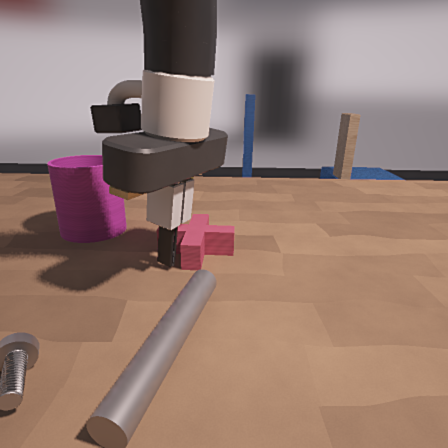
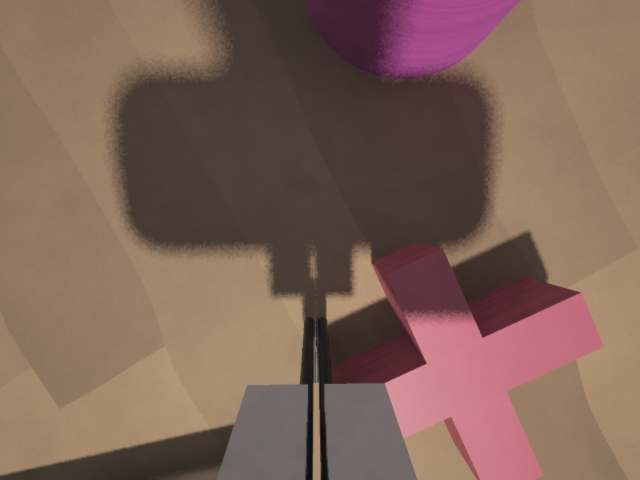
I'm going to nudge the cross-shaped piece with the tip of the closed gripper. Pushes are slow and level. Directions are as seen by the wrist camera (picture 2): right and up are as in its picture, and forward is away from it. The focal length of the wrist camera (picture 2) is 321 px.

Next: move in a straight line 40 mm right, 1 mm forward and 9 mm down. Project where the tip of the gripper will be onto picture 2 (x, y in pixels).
(423, 360)

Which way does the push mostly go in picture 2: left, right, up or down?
right

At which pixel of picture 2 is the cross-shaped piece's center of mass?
(449, 359)

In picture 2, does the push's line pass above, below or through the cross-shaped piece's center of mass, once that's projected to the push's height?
Below it

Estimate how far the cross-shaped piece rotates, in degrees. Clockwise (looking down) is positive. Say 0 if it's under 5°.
-24
